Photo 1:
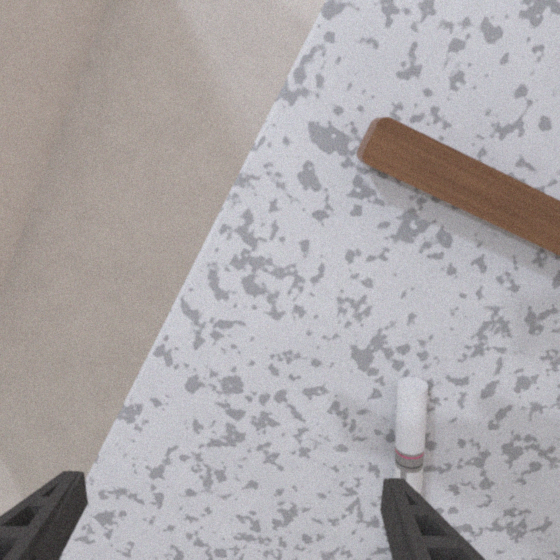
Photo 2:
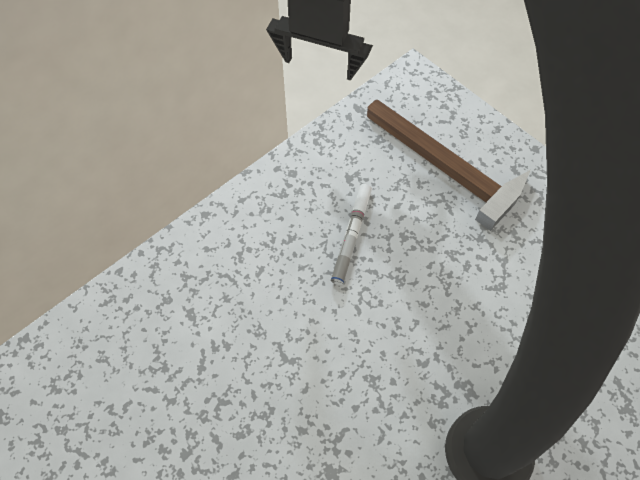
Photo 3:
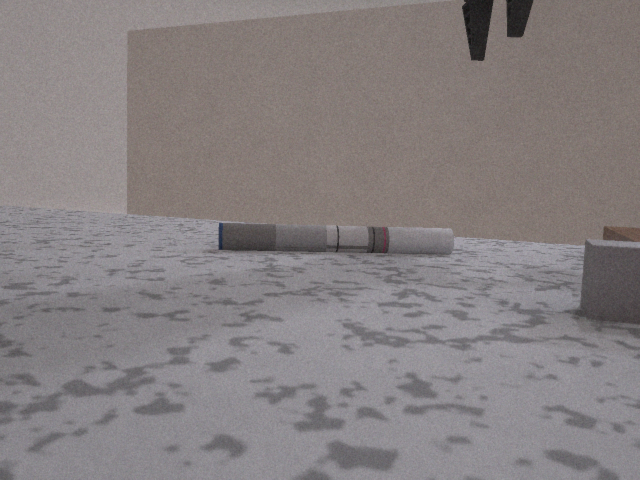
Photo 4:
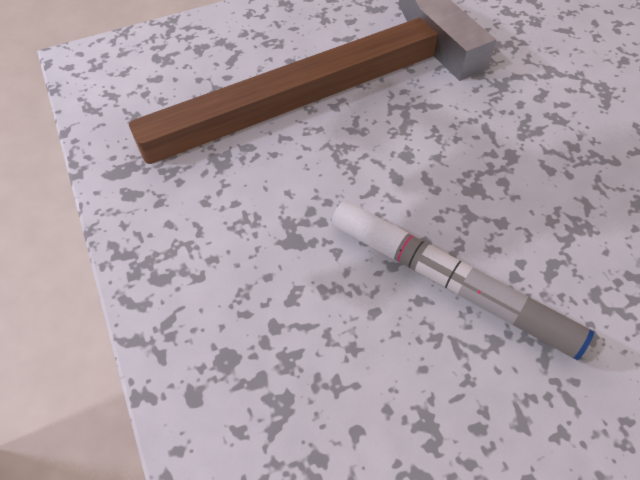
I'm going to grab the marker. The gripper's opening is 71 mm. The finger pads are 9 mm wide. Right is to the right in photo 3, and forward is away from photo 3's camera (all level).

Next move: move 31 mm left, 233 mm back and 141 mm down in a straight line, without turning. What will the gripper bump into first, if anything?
The hammer
